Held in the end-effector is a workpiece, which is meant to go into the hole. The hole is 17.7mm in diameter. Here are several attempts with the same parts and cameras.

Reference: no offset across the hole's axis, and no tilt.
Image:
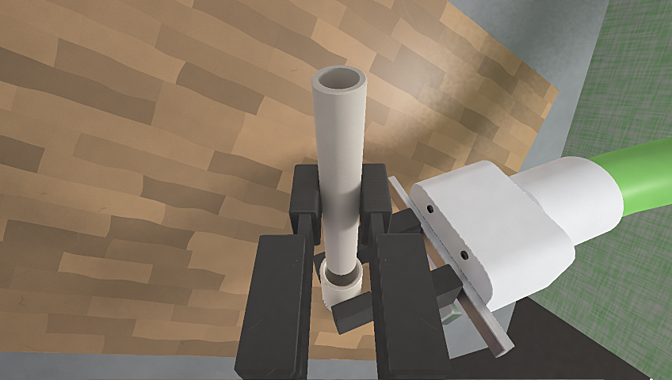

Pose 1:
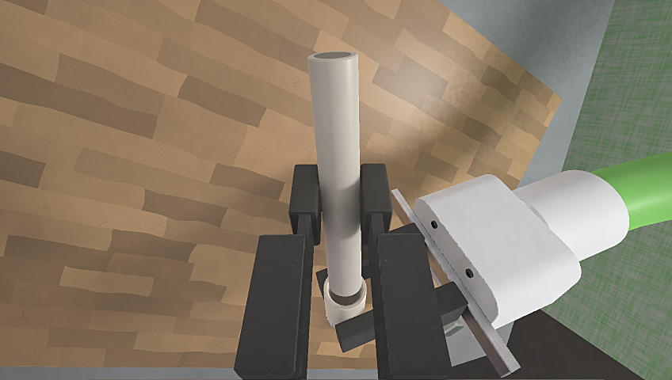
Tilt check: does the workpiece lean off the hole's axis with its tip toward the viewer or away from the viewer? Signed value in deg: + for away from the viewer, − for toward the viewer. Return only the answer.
-15.9

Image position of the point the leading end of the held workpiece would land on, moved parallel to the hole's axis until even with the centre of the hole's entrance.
(345, 299)

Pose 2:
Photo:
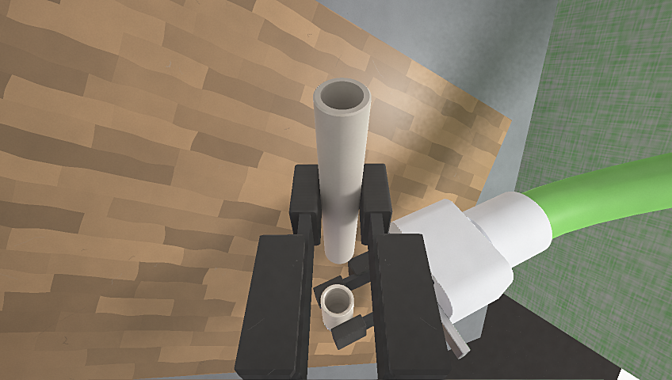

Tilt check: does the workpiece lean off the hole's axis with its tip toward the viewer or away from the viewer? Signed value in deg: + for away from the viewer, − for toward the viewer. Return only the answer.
7.5

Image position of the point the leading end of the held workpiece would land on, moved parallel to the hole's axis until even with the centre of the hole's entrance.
(340, 300)

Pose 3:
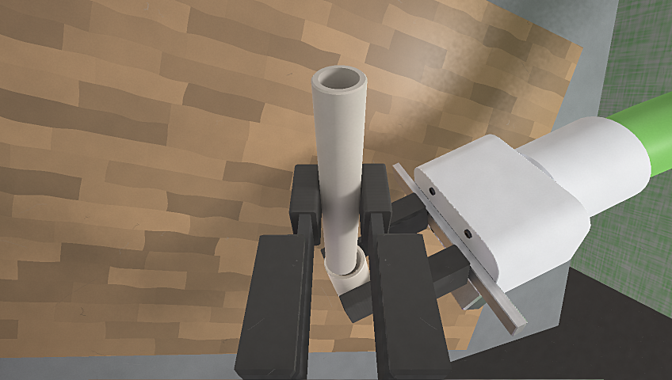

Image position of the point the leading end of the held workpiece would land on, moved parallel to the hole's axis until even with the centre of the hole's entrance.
(344, 270)

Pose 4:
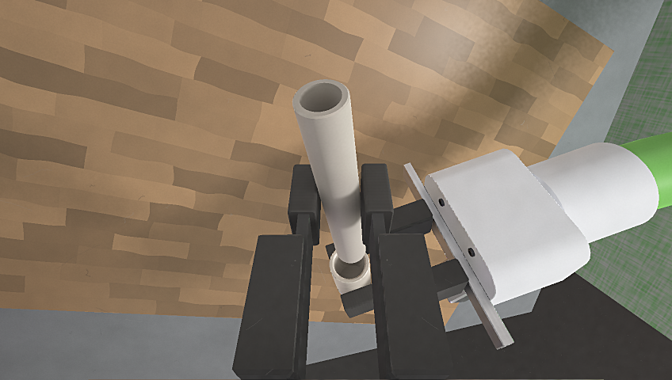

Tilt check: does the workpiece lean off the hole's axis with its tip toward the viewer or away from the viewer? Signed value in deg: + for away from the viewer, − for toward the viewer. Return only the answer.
0.0

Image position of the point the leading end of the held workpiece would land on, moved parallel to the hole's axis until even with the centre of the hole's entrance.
(353, 260)

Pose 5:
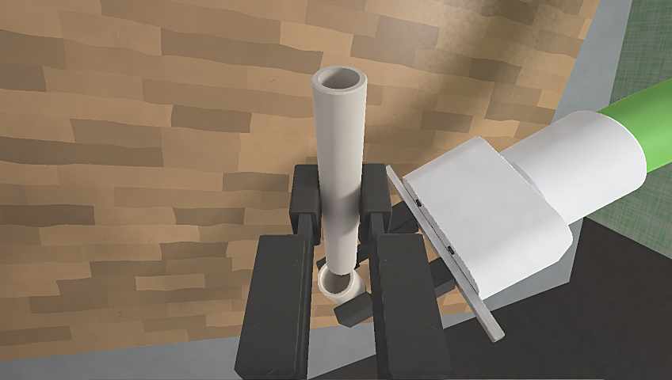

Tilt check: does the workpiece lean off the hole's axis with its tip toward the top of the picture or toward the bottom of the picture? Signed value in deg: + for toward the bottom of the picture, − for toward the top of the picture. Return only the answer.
10.2

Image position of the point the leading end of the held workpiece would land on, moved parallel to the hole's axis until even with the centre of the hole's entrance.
(354, 275)

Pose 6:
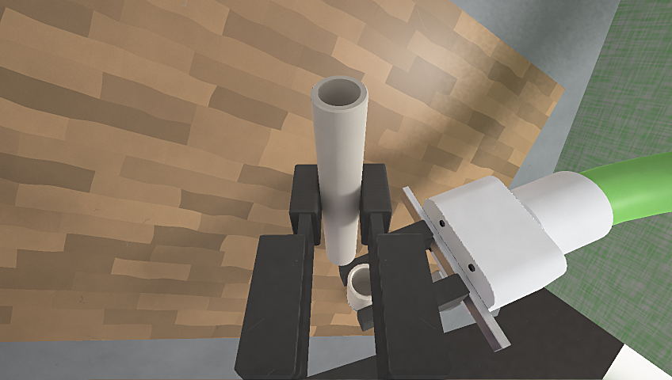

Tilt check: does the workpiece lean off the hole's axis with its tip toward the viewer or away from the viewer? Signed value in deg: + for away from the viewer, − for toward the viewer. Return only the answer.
0.0

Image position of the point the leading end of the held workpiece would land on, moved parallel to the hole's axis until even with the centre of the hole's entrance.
(341, 278)

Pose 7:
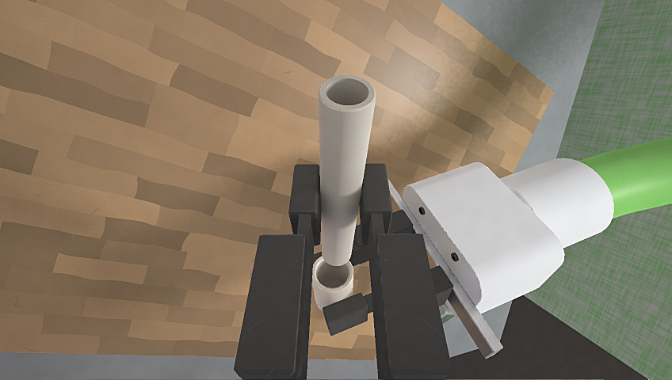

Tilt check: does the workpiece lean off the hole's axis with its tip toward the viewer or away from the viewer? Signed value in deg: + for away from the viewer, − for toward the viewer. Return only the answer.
5.9

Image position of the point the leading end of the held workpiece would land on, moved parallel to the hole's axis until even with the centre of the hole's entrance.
(336, 262)
